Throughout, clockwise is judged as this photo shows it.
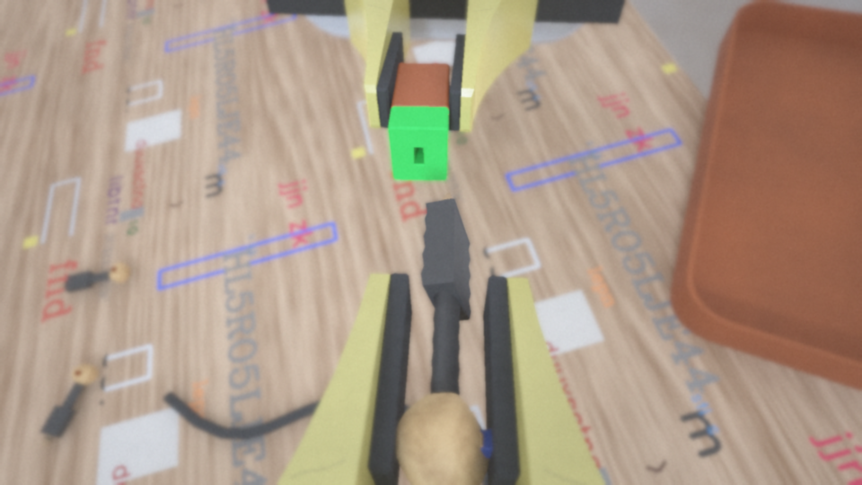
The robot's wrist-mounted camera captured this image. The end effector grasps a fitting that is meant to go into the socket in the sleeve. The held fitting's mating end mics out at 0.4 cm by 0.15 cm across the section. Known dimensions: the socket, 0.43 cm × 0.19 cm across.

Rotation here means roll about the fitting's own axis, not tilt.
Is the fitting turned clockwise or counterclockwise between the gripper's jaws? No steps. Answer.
counterclockwise

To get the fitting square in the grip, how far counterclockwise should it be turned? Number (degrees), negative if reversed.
-15
